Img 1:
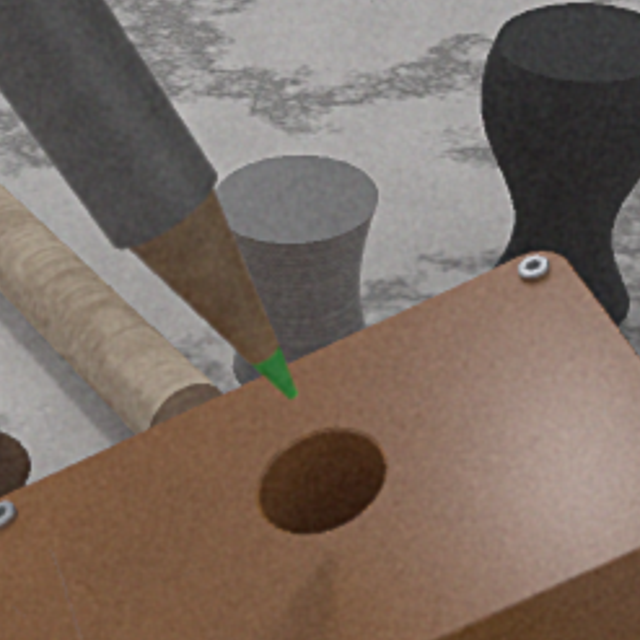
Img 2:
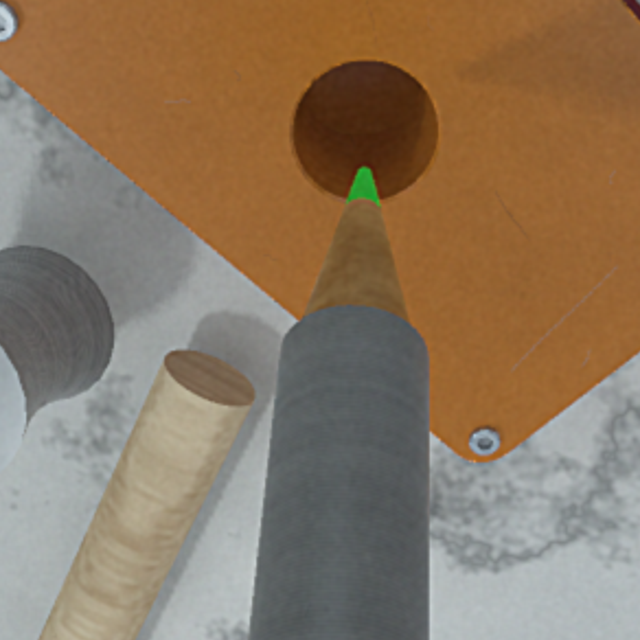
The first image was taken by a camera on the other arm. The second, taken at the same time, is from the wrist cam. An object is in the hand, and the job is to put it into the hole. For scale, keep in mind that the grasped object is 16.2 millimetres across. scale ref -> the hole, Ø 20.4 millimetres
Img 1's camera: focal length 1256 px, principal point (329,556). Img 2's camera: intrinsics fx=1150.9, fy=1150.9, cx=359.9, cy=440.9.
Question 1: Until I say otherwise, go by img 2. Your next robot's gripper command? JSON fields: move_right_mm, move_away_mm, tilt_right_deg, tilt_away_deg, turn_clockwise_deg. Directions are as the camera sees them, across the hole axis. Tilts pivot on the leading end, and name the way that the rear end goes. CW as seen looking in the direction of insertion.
{"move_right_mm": 0.6, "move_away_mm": 1.8, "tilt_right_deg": 5, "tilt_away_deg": -15, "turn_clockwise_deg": 0}
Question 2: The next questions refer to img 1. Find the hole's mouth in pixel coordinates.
(320,479)
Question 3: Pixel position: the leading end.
(293,395)
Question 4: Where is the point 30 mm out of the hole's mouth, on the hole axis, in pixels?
(250,337)
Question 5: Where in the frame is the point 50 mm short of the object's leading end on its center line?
(78,83)
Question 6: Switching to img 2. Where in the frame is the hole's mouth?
(365,134)
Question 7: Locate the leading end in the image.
(364,172)
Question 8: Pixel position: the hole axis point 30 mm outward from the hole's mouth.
(374,225)
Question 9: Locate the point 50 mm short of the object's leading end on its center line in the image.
(346,493)
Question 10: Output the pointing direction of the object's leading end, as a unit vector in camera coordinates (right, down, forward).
[0.04, -0.78, 0.63]
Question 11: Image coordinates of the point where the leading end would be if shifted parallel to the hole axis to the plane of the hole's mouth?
(360,122)
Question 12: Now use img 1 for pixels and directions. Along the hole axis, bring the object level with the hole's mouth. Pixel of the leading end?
(332,477)
